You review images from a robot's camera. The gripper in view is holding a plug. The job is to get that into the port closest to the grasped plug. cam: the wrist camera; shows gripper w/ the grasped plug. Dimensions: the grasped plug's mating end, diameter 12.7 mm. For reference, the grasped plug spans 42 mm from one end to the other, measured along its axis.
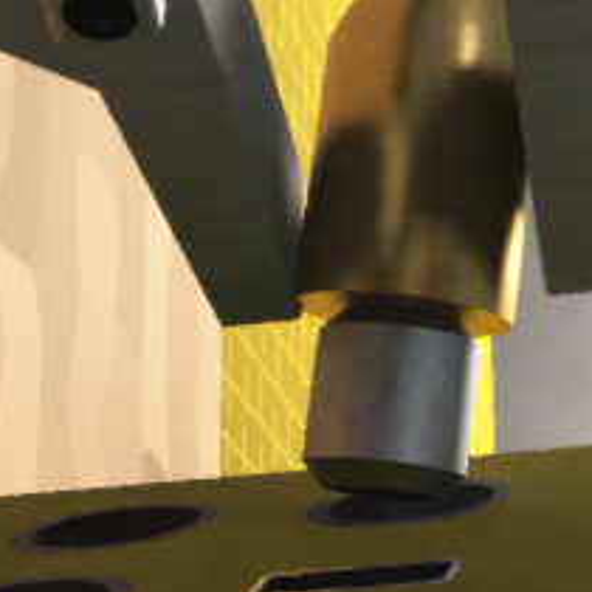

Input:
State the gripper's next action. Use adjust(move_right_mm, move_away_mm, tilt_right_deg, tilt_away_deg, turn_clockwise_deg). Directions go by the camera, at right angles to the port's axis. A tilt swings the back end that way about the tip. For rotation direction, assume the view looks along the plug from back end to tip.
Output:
adjust(2.1, 4.1, -13, -17, 0)
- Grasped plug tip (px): (380, 493)
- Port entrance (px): (409, 502)
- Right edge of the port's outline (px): (494, 491)
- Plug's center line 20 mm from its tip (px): (412, 241)
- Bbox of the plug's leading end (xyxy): [323, 485, 438, 501]
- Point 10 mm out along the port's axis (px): (396, 377)
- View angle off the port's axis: 79°
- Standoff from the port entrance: 0.17 cm
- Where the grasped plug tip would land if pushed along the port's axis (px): (383, 515)
